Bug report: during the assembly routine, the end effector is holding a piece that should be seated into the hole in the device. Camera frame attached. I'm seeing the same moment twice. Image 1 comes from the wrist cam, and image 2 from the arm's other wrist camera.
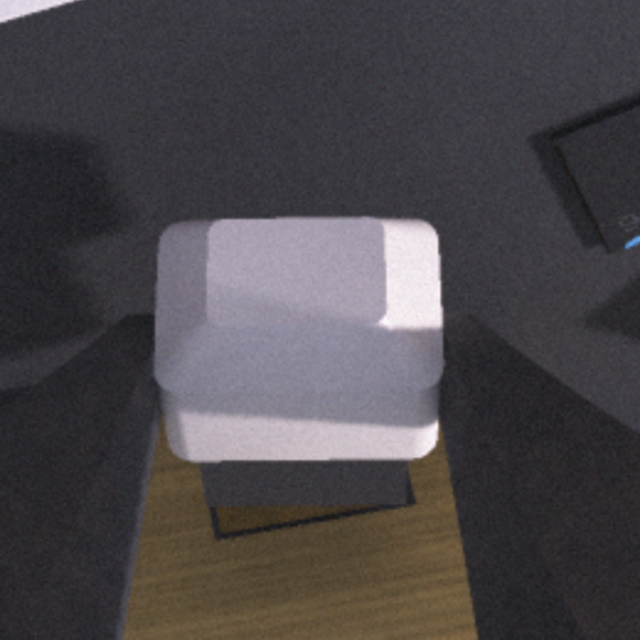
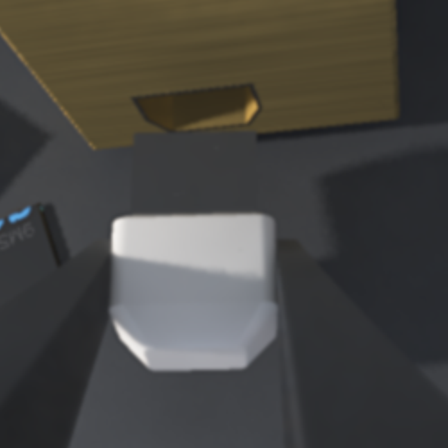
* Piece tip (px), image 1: (305,451)
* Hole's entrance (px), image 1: (304,466)
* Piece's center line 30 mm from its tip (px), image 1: (299,319)
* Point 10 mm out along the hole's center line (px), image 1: (303,422)
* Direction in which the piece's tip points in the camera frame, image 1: [0.02, 0.51, 0.86]
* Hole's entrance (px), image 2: (200,110)
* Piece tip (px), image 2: (197,150)
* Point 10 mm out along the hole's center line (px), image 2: (200,157)
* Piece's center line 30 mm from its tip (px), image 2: (196,306)
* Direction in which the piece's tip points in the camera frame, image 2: [-0.02, -0.91, 0.42]
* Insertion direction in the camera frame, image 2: [-0.01, -0.94, 0.34]
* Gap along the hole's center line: 10.7 mm
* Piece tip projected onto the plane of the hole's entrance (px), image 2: (198,99)
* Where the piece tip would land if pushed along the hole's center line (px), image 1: (306,497)
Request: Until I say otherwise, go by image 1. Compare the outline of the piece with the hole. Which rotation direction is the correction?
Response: Counterclockwise
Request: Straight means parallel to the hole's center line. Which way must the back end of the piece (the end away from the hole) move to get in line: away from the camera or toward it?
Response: Away from the camera
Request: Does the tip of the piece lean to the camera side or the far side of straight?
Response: It leans to the far side, by 5°.
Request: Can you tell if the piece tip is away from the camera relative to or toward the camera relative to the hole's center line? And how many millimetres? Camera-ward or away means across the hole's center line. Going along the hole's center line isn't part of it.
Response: Toward, 4.0 mm
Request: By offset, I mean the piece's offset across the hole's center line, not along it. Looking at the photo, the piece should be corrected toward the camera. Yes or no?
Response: No
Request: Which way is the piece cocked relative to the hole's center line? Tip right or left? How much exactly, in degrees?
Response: Right, 1°
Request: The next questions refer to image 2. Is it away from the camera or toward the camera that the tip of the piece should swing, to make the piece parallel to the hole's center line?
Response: Toward
